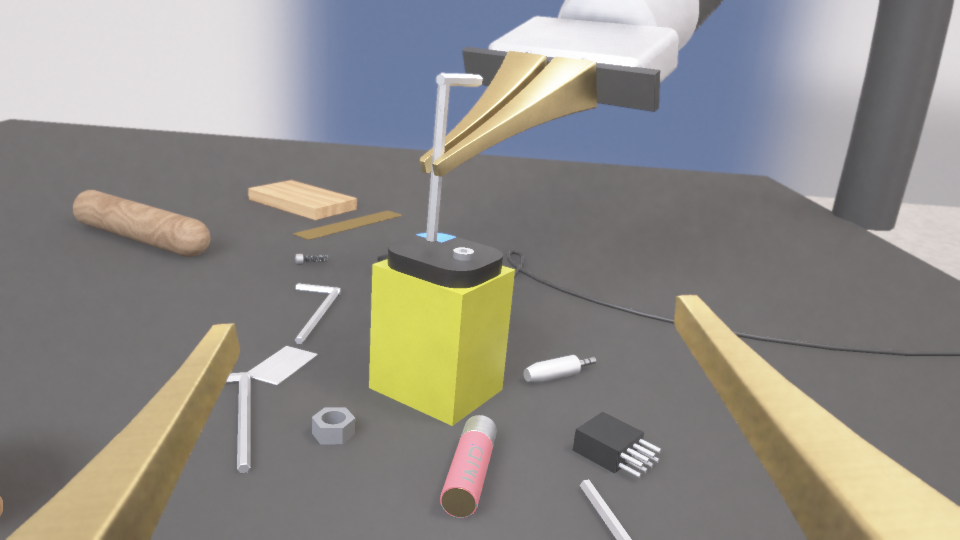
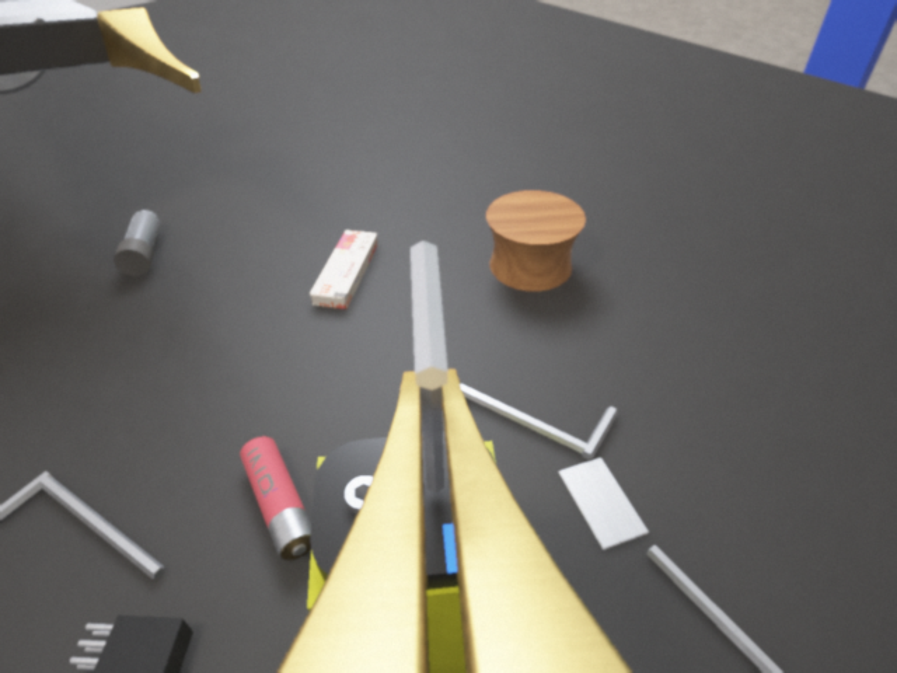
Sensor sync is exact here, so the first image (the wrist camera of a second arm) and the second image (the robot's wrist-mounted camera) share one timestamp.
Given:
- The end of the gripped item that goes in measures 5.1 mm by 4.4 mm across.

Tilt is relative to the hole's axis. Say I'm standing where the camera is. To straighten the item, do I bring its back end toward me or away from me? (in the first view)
Toward

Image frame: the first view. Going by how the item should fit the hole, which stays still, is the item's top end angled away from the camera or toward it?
The top end is angled 2 degrees away from the camera.

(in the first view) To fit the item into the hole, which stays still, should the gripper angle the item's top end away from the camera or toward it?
Angle the top end 2 degrees toward the camera.

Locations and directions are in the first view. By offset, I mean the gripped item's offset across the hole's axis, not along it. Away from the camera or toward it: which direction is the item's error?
Away from the camera.

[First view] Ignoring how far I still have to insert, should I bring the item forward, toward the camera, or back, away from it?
I should bring it forward.

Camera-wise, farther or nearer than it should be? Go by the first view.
Farther

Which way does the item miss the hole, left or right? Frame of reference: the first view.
left
